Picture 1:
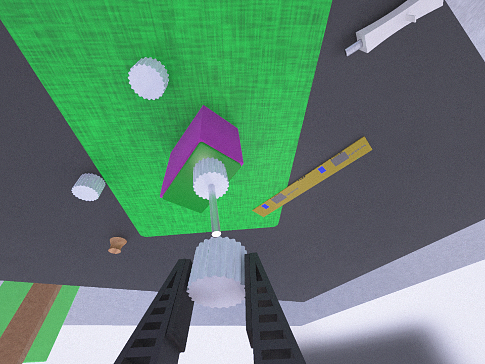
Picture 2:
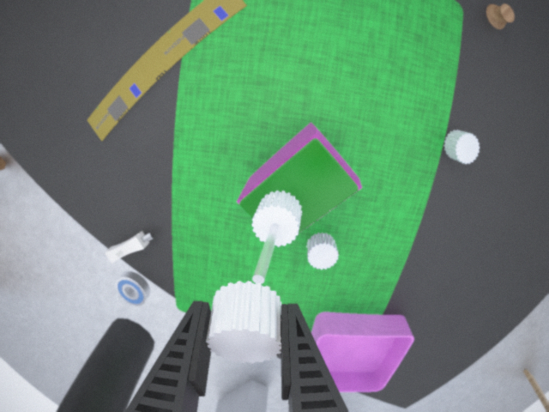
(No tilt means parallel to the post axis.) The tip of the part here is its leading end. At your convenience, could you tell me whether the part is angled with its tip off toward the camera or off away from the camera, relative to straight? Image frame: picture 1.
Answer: Away

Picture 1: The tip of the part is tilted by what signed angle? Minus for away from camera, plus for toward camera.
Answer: -5°

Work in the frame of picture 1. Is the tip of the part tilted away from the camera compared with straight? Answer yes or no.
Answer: yes

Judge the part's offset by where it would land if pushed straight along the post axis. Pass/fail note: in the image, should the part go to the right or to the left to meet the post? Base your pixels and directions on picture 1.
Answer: To the left

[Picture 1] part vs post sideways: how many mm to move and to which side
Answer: 1.5 mm, left

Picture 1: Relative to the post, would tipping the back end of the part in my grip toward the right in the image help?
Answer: Yes

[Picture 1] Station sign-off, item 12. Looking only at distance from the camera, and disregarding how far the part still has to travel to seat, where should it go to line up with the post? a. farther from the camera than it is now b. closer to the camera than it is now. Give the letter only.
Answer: a
